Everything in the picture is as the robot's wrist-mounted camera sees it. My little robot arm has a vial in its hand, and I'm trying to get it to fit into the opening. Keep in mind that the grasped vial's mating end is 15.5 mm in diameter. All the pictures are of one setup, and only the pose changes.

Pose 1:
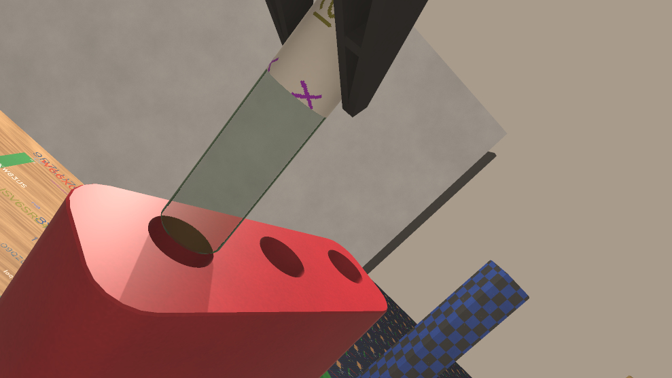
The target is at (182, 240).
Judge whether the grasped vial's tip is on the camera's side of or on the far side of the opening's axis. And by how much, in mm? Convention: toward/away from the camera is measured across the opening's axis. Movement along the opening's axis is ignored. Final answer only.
Far side, 2.2 mm

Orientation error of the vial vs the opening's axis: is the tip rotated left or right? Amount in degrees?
Right, 0.2 deg
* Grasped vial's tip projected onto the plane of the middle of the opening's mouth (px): (186, 237)
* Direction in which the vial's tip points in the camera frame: [-0.63, 0.73, 0.25]

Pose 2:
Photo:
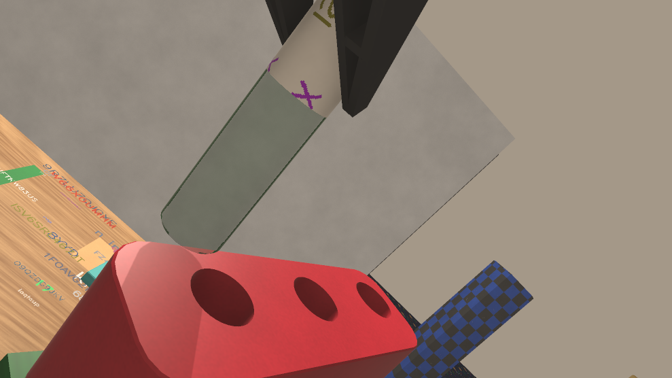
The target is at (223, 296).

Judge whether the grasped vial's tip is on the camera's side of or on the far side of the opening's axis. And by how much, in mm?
Far side, 6.7 mm

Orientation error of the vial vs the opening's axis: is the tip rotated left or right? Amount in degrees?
0.0 deg
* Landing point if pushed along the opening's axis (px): (181, 243)
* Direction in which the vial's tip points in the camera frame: [-0.63, 0.73, 0.25]

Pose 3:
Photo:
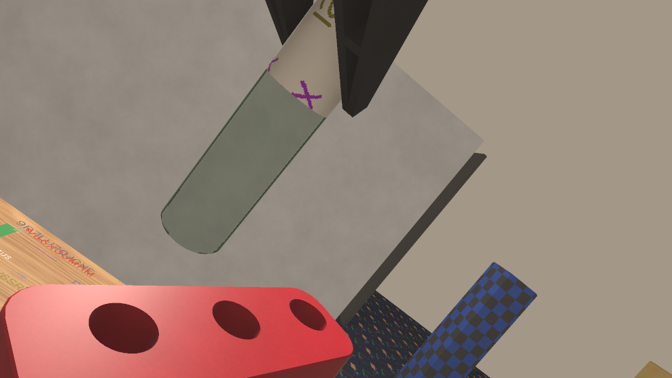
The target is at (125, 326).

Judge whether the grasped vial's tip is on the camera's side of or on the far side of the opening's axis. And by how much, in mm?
Far side, 2.5 mm

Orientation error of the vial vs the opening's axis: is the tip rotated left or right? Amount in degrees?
Left, 6.2 deg
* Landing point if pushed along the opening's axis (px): (136, 323)
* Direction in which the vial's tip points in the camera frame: [-0.63, 0.73, 0.25]

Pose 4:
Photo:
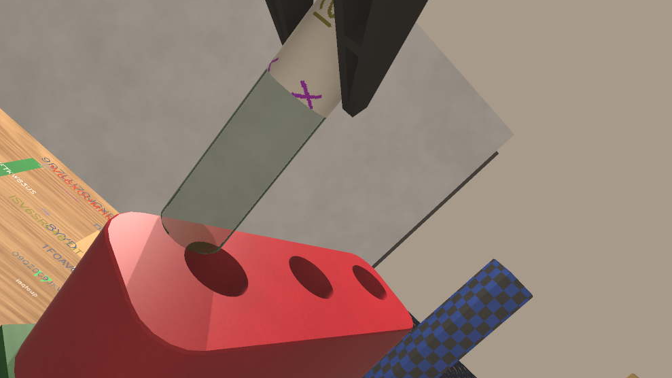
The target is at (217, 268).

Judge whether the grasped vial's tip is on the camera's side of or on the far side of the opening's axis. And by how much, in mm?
Far side, 5.3 mm

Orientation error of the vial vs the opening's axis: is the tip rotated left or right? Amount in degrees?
0.0 deg
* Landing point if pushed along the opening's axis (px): (189, 232)
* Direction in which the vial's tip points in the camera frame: [-0.63, 0.73, 0.25]
